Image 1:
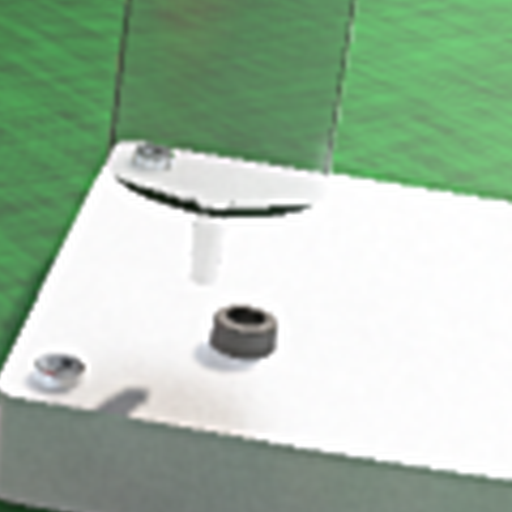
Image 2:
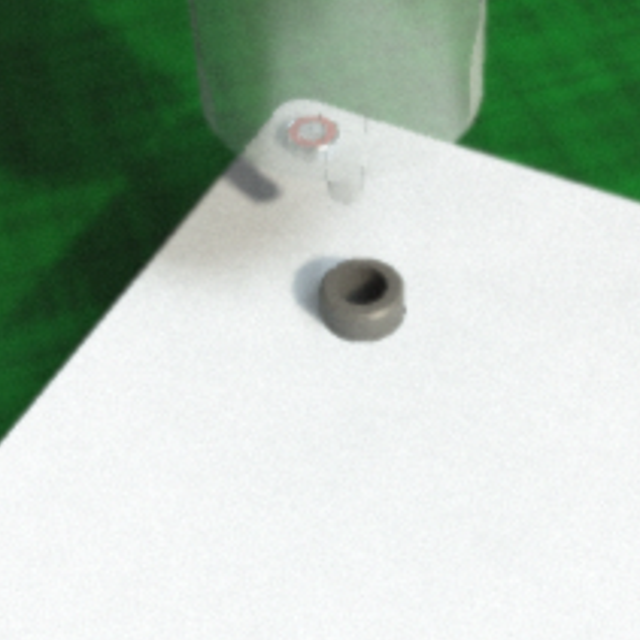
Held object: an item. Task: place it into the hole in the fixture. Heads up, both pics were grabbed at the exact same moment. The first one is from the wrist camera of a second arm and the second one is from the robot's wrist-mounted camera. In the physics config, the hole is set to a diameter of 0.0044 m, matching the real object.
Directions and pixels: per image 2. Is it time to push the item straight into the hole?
No. Shift the item 1.0 mm to the right and 6.0 mm nearer to the camera. Then slide it straight in.
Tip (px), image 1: (203, 279)
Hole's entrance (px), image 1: (246, 316)
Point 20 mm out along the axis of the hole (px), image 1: (271, 140)
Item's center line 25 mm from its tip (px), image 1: (234, 49)
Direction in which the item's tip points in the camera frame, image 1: [-0.17, 0.94, 0.30]
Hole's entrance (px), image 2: (362, 285)
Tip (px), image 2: (346, 192)
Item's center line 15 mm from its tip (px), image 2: (340, 54)
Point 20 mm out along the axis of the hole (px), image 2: (355, 106)
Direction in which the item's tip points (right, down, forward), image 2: [0.00, 0.72, 0.70]
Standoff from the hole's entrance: 5.3 mm
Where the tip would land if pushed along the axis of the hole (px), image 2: (348, 235)
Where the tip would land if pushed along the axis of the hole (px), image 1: (197, 324)

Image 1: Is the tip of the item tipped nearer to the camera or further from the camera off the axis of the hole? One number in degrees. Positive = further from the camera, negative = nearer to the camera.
0
